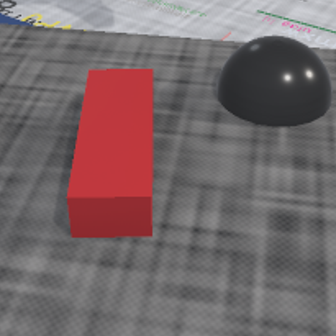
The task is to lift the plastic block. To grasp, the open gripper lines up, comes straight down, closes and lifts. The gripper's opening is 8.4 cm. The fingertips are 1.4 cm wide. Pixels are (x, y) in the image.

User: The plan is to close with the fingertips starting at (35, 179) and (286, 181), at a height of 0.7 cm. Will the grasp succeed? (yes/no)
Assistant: yes
